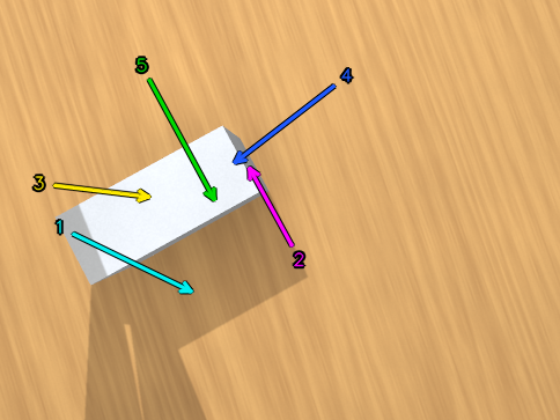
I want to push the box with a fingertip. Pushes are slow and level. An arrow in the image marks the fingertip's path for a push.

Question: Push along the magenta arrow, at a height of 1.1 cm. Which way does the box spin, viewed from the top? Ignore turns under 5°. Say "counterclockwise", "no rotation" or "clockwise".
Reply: counterclockwise

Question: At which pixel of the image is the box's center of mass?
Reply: (174, 202)

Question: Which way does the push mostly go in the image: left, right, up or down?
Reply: up
